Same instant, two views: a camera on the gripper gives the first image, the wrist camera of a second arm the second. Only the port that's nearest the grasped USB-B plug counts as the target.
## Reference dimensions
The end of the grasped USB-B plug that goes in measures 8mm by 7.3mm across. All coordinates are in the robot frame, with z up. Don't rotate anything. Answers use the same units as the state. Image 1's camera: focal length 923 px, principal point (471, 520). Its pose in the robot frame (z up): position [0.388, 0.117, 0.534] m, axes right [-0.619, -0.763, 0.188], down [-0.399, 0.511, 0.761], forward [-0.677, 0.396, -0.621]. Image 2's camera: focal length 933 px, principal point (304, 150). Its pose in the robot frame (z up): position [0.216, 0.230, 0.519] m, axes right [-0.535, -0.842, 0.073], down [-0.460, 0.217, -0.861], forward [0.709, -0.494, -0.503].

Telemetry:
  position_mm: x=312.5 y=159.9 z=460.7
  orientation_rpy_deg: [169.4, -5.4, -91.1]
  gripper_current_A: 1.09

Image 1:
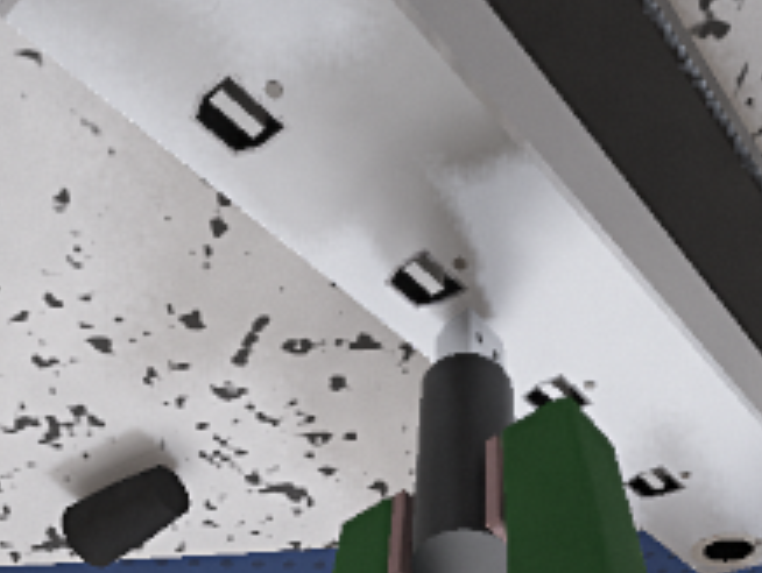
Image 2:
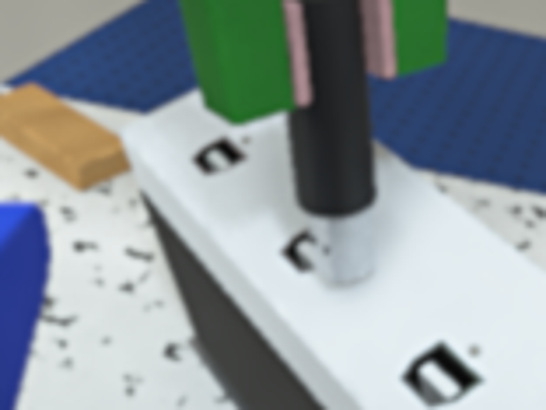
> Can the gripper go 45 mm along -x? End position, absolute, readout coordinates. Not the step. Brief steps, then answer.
Now at x=312.5 y=159.9 z=460.7
Move by x=-45.0 y=0.0 z=0.0
x: 312.5 - 45.0 = 267.5
y: 159.9 + 0.0 = 159.9
z: 460.7 + 0.0 = 460.7
=> x=267.5 y=159.9 z=460.7
